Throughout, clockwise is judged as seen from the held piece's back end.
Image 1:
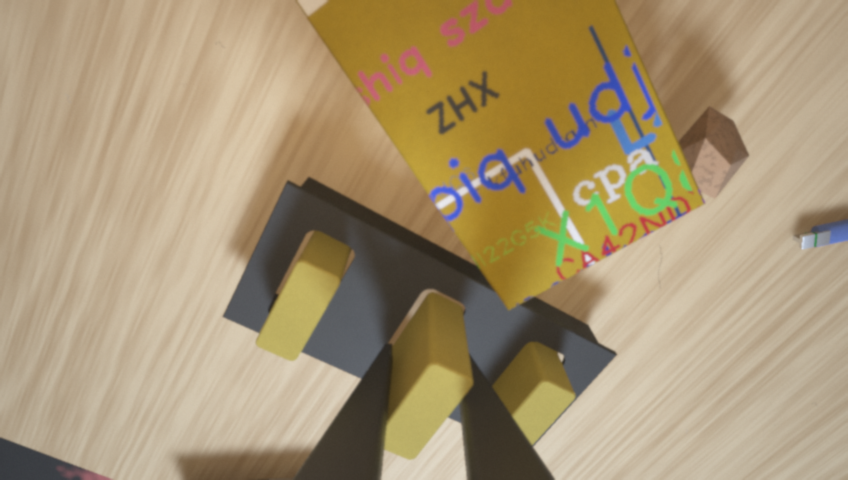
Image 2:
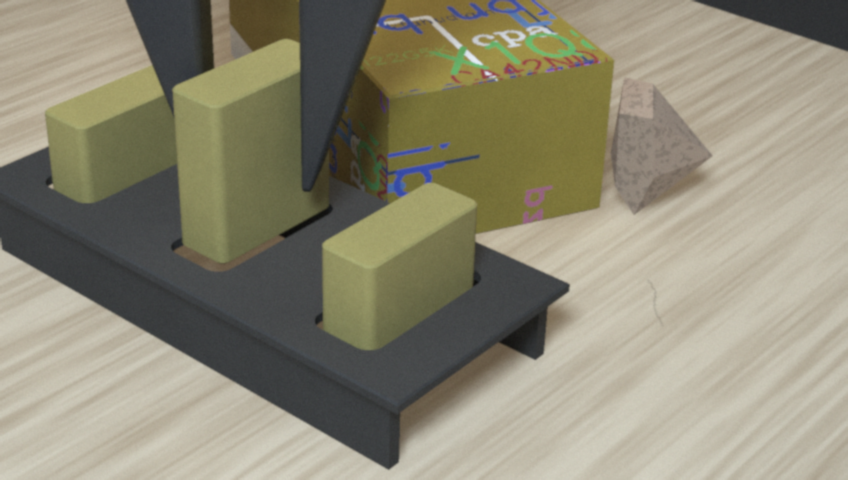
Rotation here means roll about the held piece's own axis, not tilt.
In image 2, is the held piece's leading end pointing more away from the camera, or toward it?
Away

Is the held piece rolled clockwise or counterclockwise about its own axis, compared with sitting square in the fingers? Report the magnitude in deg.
Clockwise, 30.0°

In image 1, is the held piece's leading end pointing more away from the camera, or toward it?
Away

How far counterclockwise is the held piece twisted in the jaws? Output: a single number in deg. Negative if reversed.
-30.0
